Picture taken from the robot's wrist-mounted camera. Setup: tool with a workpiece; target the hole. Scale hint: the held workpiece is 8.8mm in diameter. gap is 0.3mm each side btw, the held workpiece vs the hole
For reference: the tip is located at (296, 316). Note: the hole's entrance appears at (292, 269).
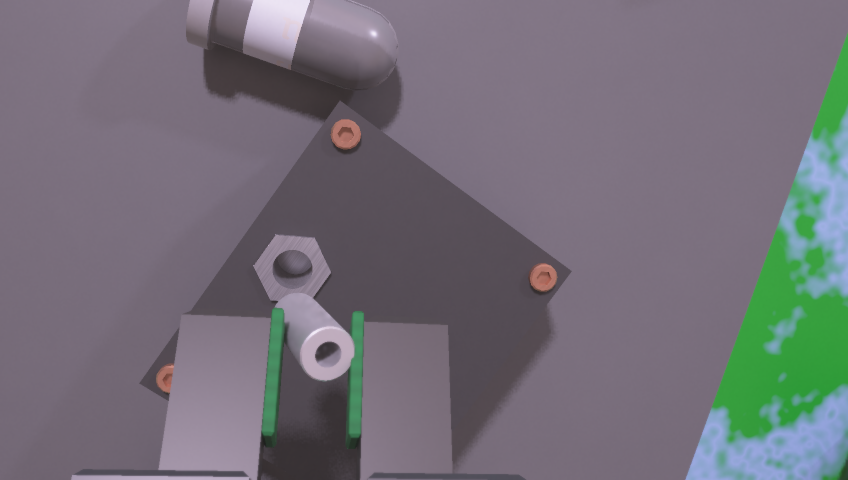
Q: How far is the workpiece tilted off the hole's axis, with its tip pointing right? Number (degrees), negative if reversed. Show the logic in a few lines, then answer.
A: Tip at (296, 316)
20 mm back along its center line: (324, 349)
If it were straight, that would be at (290, 350)
The difference has a component of 33.6 px right
At about 6.47 px/mm, that's 33.6 / 6.47 = 5.2 mm
Its back end leans asin(5.2 / 20) = 15° that way, so its tip points left
=> -15

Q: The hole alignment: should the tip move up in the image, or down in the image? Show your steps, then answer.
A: Tip at (296, 316), hole at (292, 269)
Gap along the axis ≈ 39.6 mm
Pushed straight in, it lands at (303, 272)
Its miss has a component of 2.9 px down in the image
Scale that way ≈ 4.18 px/mm
Offset = 2.9 / 4.18 = 0.7 mm
=> up

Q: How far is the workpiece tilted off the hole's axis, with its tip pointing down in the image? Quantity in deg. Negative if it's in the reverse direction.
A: -1

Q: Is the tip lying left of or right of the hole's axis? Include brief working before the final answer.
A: Tip at (296, 316), hole at (292, 269)
Gap along the axis ≈ 39.6 mm
Pushed straight in, it lands at (303, 272)
Its miss has a component of 10.9 px right
Scale that way ≈ 4.32 px/mm
Offset = 10.9 / 4.32 = 2.5 mm
=> right
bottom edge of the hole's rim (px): (293, 288)
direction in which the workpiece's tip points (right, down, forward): [-0.38, -0.17, 0.91]
